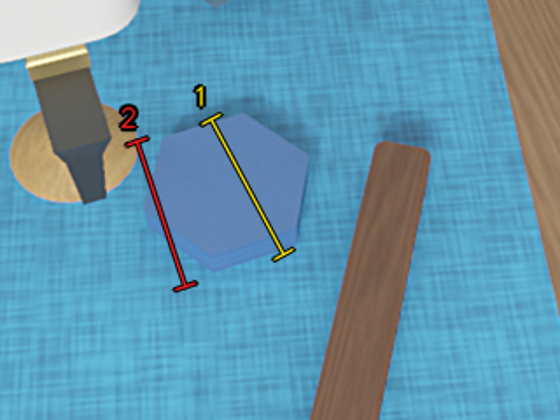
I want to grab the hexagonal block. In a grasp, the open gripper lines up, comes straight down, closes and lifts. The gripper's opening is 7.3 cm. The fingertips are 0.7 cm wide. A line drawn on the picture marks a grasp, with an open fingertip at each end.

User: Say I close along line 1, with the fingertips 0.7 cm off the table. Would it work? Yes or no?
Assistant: Yes
